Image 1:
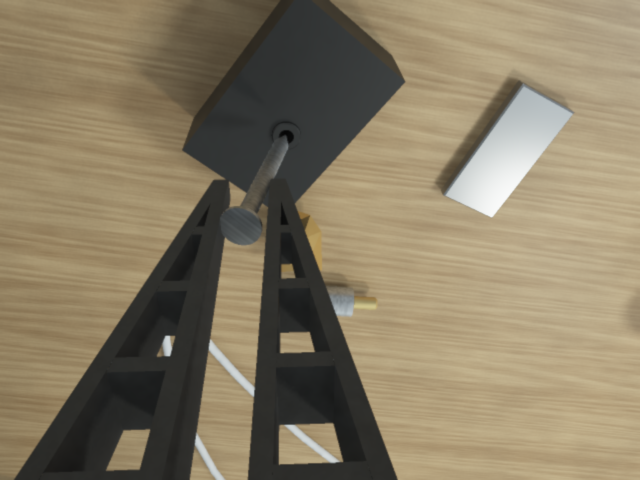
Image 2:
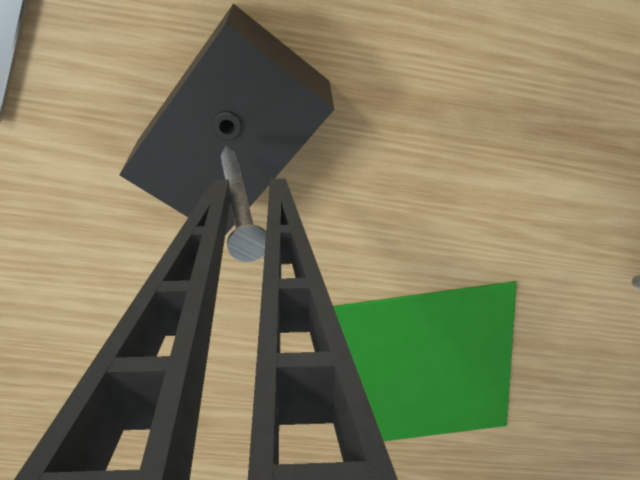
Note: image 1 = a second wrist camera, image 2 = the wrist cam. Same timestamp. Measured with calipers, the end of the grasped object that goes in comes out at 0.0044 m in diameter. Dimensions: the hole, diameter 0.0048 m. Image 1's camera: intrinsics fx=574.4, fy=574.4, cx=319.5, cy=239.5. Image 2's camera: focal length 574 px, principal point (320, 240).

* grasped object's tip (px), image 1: (285, 136)
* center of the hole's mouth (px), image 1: (286, 137)
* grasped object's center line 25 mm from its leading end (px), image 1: (266, 173)
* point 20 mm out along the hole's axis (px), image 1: (286, 165)
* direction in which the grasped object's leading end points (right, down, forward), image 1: [0.14, -0.54, 0.83]
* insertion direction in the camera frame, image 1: [-0.04, -0.56, 0.83]
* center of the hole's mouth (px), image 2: (226, 127)
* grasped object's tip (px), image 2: (226, 146)
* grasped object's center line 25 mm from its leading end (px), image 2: (235, 187)
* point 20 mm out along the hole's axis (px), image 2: (220, 155)
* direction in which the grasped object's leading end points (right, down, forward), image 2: [-0.23, -0.56, 0.80]
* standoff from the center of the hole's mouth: 7.1 mm
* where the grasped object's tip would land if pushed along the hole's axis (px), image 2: (228, 136)
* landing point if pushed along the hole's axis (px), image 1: (285, 127)
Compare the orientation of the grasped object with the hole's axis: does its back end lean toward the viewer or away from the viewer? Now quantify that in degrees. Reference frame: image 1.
1° toward
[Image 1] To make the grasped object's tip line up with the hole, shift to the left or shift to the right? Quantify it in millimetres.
0.4 mm right
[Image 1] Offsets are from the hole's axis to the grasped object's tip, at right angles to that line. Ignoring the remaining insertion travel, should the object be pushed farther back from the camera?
Yes.
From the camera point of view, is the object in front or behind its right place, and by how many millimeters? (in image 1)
In front, 3.3 mm
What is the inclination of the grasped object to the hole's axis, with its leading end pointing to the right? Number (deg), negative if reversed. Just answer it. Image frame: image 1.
11
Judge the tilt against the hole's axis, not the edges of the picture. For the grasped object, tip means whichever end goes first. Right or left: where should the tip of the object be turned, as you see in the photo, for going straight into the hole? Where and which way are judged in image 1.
left
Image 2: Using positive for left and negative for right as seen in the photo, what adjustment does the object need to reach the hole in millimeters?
+1.2 mm
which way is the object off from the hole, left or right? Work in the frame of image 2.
right
